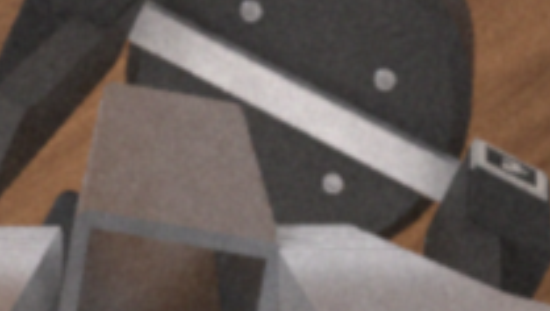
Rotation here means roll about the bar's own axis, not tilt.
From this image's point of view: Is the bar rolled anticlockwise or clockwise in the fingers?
clockwise
